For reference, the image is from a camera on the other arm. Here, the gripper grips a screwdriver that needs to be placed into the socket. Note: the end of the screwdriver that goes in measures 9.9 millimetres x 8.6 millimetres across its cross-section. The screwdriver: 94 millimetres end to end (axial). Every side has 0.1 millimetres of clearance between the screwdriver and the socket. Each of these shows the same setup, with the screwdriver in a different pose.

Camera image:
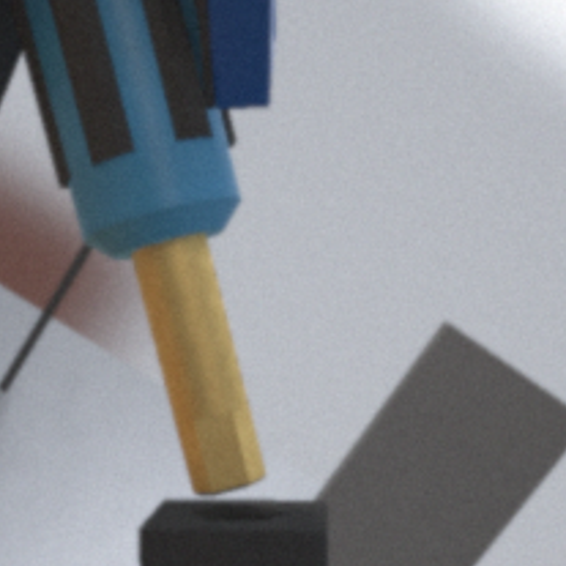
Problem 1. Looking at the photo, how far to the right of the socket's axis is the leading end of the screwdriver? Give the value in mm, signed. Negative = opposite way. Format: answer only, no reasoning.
-1.0
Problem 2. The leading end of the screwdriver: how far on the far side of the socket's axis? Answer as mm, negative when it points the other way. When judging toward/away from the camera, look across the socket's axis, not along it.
3.1
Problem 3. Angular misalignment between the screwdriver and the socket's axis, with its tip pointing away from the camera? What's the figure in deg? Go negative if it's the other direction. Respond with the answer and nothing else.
-2
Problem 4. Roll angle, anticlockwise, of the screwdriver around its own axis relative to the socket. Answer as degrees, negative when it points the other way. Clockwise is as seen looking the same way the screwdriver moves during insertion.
8

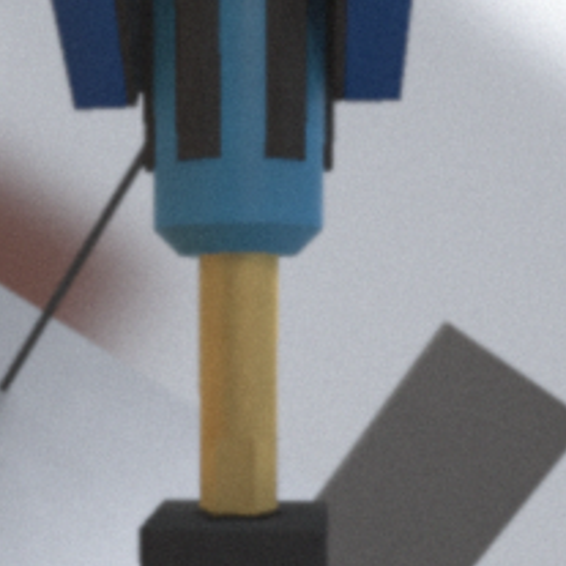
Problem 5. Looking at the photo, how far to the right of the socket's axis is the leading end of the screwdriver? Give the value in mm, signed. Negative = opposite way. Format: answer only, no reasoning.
0.0
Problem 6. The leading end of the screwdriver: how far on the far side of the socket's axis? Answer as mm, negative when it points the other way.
0.0
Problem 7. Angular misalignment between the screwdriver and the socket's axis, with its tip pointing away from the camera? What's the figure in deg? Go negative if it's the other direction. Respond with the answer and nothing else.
0
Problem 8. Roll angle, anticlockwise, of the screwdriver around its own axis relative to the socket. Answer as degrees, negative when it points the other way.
0

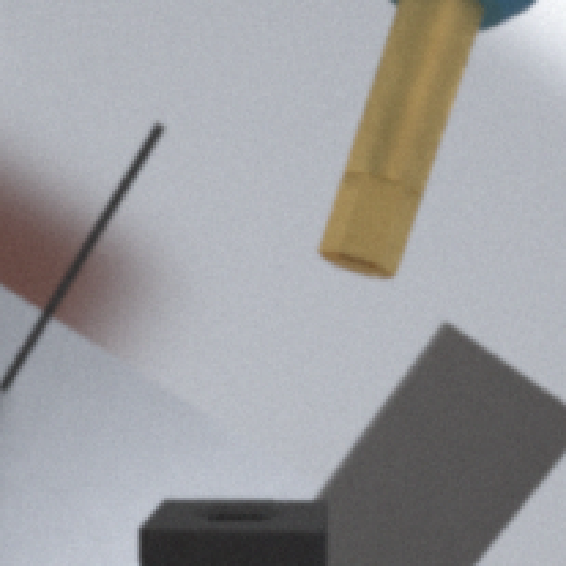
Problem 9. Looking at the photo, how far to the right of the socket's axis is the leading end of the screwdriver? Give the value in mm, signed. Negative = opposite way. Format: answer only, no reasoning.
14.2
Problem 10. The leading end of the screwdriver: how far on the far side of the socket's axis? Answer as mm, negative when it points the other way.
-1.1
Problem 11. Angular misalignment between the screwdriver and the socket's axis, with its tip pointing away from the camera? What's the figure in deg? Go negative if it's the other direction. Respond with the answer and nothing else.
-5
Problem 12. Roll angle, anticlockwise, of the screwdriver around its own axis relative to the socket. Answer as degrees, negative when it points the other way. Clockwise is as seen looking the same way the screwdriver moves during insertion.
0

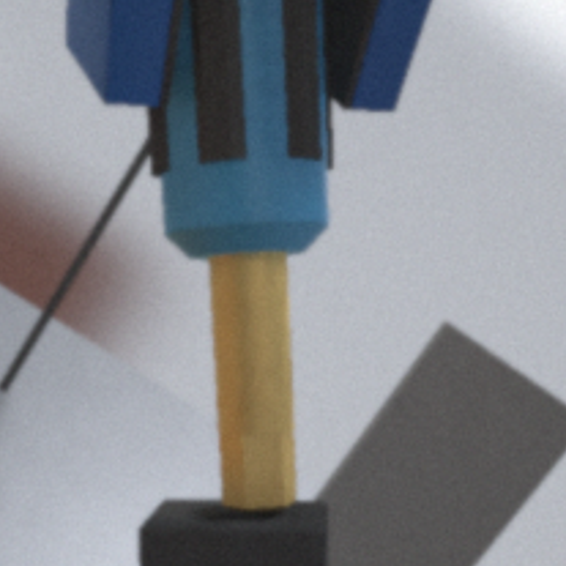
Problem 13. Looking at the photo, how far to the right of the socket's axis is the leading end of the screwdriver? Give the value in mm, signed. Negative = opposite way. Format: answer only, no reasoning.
2.8
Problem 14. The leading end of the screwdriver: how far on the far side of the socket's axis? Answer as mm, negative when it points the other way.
2.7
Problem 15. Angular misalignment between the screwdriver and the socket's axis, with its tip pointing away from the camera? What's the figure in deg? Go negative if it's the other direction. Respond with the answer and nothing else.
0
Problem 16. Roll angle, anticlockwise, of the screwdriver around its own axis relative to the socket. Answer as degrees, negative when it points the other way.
13

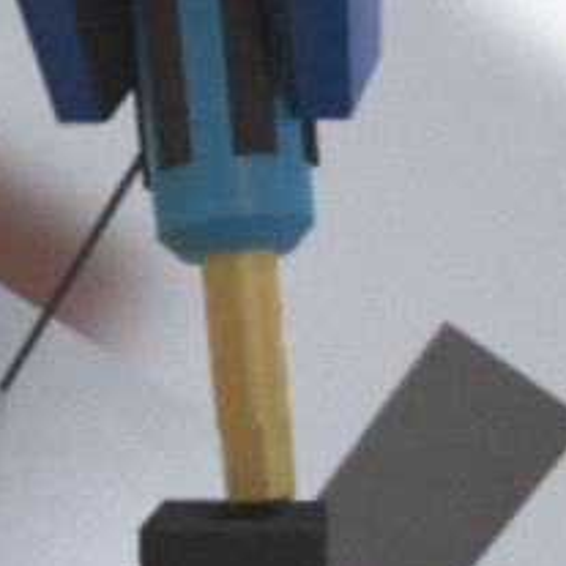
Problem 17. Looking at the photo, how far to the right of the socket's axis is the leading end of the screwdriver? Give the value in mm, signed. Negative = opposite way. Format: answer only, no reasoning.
3.0
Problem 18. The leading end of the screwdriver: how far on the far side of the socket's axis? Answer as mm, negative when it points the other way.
3.9
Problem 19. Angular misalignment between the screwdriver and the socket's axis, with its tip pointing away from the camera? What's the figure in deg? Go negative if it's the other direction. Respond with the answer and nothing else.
-5
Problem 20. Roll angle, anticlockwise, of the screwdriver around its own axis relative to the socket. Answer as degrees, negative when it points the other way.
-14

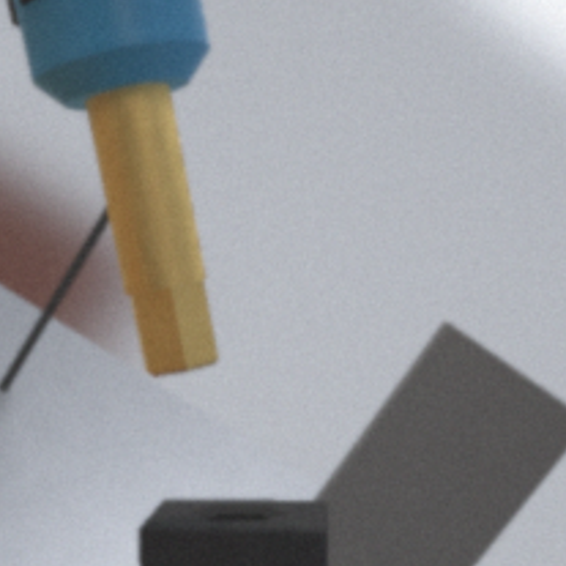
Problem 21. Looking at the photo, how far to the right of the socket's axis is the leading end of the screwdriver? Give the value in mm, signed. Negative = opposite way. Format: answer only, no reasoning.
-6.9
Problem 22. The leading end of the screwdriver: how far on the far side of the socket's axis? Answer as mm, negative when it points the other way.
-3.5
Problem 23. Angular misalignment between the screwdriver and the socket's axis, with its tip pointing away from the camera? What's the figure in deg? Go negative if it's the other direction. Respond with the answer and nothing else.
3
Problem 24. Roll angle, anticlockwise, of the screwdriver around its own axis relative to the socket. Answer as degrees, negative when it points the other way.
-15

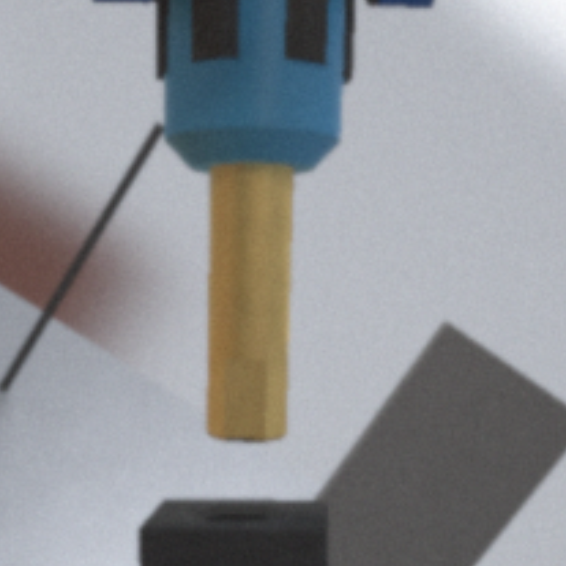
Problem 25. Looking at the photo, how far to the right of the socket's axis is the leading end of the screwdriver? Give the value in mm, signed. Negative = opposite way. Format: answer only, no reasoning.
1.0
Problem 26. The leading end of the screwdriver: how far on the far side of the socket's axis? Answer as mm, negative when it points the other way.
-2.9
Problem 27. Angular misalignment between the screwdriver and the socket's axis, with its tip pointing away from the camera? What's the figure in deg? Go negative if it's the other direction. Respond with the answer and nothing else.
0
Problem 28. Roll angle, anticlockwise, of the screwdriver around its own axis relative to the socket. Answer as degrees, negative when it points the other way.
1

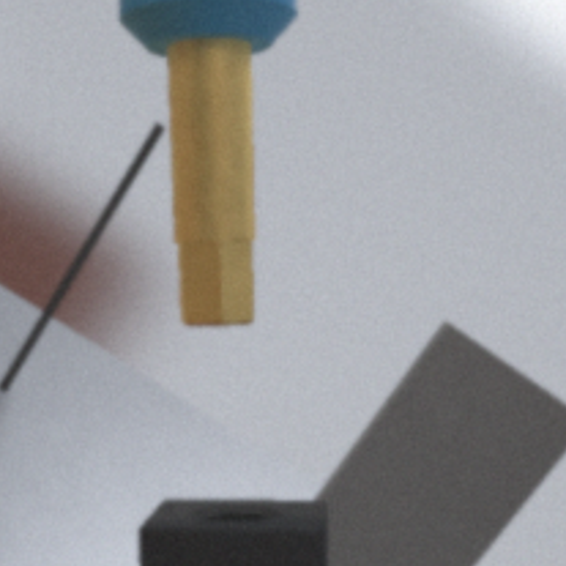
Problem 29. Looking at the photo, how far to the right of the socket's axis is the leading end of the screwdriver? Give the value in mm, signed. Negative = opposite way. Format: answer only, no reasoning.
-2.6
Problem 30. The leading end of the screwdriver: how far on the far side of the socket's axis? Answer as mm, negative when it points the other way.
-0.6
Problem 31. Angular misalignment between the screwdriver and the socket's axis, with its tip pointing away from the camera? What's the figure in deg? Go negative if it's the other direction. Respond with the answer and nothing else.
2
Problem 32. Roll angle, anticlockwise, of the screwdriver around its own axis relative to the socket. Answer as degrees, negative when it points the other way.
-16
